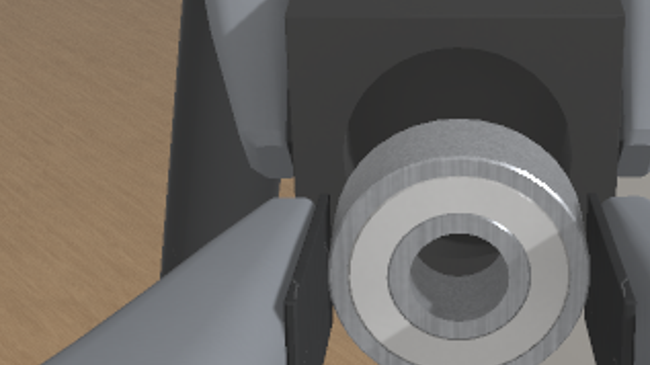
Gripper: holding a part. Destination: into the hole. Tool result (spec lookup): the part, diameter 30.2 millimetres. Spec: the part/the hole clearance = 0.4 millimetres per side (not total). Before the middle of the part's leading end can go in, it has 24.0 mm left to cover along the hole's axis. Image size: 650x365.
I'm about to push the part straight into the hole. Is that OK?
Yes. It's lined up and straight, so push it straight in.
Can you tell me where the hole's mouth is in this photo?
(457, 156)
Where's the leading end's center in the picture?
(458, 234)
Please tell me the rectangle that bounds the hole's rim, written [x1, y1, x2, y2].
[344, 48, 571, 257]
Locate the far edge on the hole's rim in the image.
(458, 258)
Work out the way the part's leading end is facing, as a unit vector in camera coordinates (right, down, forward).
[-0.01, -0.47, 0.89]
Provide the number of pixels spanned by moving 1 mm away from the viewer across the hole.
6.8
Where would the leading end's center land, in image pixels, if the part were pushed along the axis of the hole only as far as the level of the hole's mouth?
(457, 156)
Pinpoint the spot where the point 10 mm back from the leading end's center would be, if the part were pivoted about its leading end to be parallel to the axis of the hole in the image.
(458, 272)
